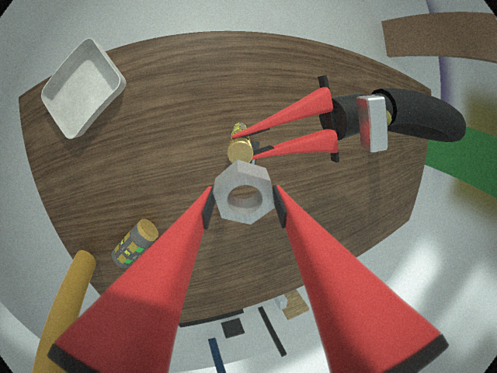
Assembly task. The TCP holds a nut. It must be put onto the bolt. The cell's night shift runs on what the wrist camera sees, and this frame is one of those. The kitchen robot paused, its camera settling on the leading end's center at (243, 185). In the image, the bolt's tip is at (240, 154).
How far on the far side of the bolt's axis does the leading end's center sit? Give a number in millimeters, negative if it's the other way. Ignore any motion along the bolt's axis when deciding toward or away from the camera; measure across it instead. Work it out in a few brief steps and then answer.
Leading end at (243, 185), bolt at (240, 154)
Gap along the axis ≈ 32.0 mm
Pushed straight on, it lands at (242, 171)
Its miss has a component of 17.5 px away from the camera
Scale that way ≈ 1.05 px/mm
Offset = 17.5 / 1.05 = 16.7 mm
=> 16.7
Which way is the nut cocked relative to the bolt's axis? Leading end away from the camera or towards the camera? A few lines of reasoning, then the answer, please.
If it were straight, the nut would be seen about 24° from end-on
It's seen about 30° from end-on
Its back end leans 30 - 24 = 6° away from the camera, so its leading end points towards the camera
=> towards
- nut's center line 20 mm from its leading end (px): (244, 200)
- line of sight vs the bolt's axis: 15°
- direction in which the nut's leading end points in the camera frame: [-0.08, -0.50, 0.86]
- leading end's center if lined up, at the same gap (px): (240, 165)
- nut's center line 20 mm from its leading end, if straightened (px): (243, 197)
